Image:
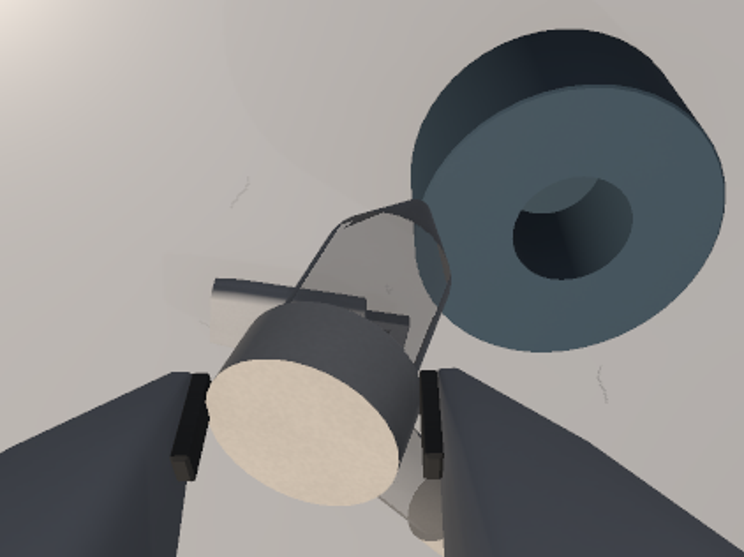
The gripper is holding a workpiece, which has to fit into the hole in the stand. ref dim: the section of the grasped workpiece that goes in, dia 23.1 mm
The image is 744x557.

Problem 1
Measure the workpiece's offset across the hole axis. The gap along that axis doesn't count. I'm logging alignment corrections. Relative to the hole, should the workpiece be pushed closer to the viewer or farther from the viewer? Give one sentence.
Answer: It should be pushed farther from the viewer.

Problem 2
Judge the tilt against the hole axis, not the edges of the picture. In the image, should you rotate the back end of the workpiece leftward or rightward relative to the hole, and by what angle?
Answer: Rightward, 16°

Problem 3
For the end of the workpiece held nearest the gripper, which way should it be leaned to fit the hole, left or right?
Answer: right

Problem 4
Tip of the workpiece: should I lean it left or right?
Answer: Left.

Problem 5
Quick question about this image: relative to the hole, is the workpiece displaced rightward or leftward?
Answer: It's displaced leftward.
